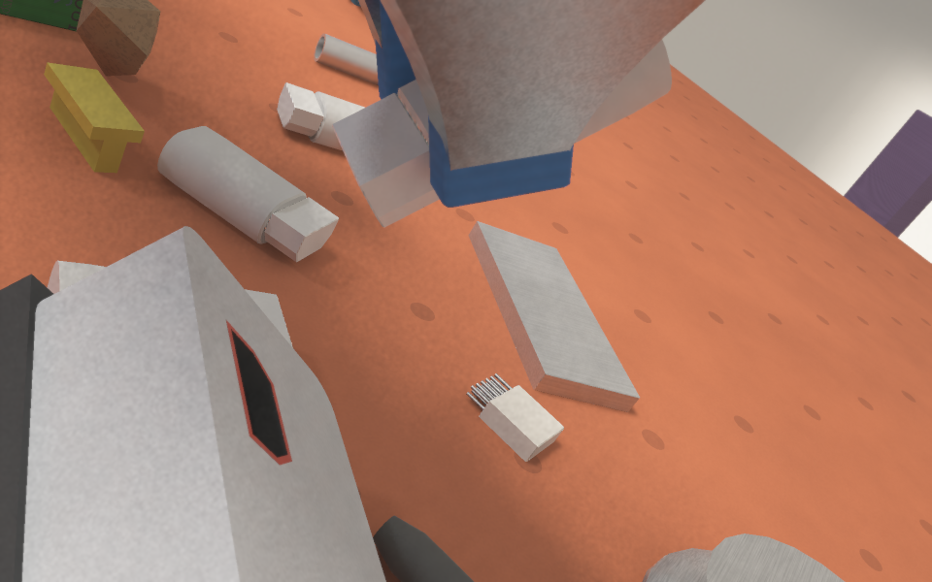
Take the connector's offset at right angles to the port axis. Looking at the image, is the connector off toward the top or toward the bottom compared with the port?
It's off toward the top of the image.
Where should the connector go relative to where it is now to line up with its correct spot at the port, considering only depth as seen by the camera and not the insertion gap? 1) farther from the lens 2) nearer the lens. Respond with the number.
2
